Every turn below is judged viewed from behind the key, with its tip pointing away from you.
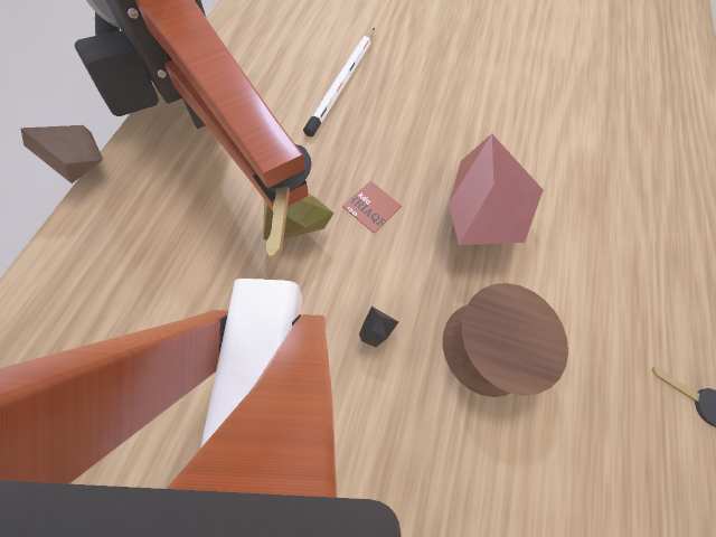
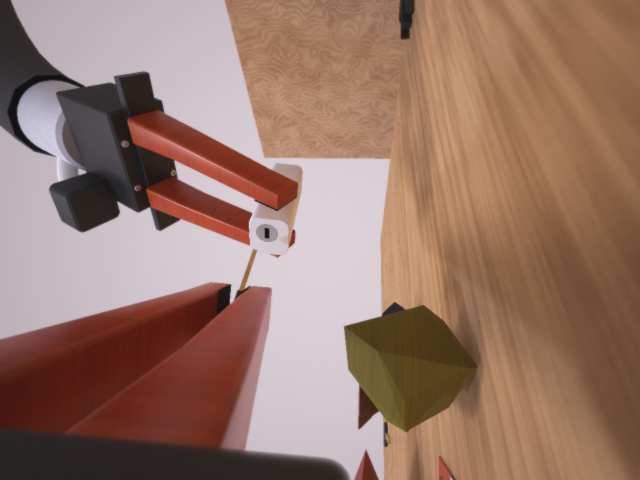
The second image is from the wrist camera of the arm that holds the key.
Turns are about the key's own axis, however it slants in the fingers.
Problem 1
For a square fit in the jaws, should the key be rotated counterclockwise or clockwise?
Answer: counterclockwise
